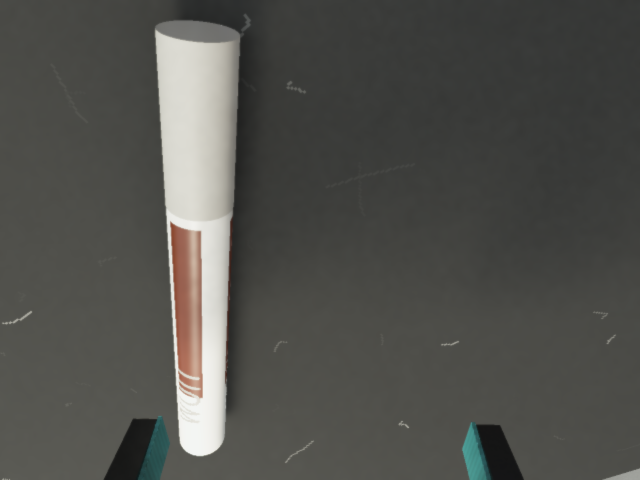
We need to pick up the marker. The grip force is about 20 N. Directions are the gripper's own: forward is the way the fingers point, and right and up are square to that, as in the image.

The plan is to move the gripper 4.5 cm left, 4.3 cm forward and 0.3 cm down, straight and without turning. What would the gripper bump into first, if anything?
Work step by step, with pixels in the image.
Path of the gripper's tip: [316, 432] to [182, 318]
Height above the table: 3.8 cm to -0.5 cm
After 5.5 cm, a finger hits the table at [315, 318].
Answer: The table

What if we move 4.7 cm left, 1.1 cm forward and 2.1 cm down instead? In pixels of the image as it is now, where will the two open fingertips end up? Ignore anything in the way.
[32, 434] and [288, 439]

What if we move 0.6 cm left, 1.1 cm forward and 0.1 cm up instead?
[154, 392] and [436, 397]

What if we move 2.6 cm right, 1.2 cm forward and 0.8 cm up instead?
[271, 373] and [559, 378]

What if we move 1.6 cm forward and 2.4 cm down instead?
[193, 426] and [439, 431]

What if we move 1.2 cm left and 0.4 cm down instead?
[123, 438] and [416, 443]
